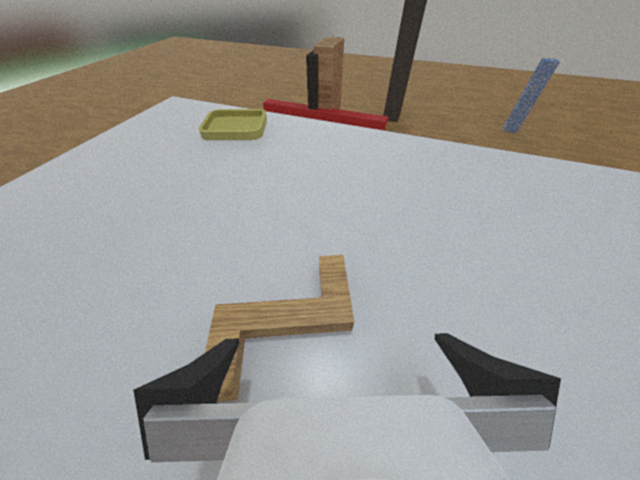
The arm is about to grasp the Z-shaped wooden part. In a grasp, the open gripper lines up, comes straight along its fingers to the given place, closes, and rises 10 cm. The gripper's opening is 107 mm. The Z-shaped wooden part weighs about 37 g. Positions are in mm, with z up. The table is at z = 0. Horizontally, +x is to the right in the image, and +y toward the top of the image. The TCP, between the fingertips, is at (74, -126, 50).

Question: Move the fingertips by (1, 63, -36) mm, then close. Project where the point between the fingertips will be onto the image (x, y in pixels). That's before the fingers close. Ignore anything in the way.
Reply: (333, 275)

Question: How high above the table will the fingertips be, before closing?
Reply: 15 mm

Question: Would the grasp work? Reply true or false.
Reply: true
